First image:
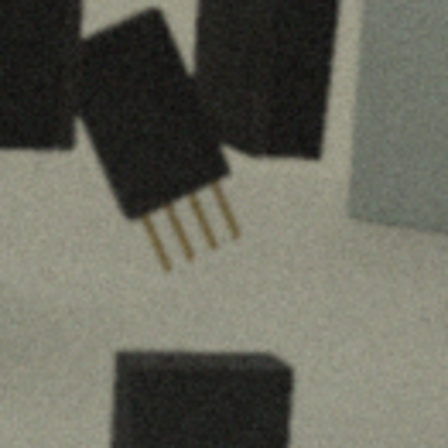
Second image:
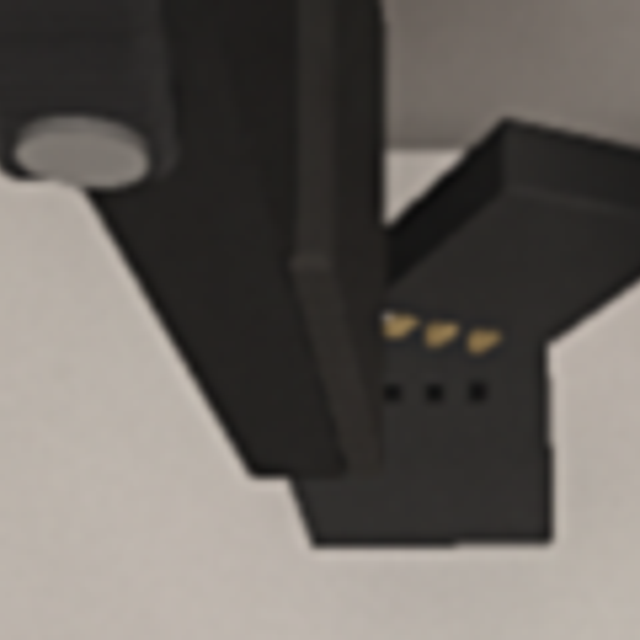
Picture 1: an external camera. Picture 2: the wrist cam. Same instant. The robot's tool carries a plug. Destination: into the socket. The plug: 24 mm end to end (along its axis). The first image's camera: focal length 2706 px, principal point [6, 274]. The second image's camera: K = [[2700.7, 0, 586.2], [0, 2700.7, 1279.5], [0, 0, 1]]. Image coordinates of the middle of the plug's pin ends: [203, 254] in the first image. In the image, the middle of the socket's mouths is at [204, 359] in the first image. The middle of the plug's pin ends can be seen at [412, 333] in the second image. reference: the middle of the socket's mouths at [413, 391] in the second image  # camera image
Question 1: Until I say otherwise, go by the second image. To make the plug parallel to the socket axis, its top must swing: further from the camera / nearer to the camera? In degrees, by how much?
6 degrees further
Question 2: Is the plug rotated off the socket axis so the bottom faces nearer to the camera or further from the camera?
Further
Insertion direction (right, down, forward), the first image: [-0.05, 0.99, 0.15]
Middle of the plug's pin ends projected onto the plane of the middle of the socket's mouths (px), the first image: [196, 358]
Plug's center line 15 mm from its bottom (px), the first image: [143, 116]
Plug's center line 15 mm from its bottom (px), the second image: [528, 241]
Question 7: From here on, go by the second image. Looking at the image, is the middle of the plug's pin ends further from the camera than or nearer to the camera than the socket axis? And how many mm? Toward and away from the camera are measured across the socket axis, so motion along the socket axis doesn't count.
1 mm nearer
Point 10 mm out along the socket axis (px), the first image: [210, 260]
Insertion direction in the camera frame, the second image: [0.00, 0.02, 1.00]
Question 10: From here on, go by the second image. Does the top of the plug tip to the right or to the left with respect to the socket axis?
Right
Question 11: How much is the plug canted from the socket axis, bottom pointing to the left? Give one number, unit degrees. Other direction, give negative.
+26
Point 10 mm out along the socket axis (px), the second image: [401, 329]
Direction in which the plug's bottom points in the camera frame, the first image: [0.41, 0.89, 0.20]
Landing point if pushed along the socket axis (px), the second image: [424, 398]
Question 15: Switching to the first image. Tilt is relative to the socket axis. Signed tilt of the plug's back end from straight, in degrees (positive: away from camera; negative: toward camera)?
-6°
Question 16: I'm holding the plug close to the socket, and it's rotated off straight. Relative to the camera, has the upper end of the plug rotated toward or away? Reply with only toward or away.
toward
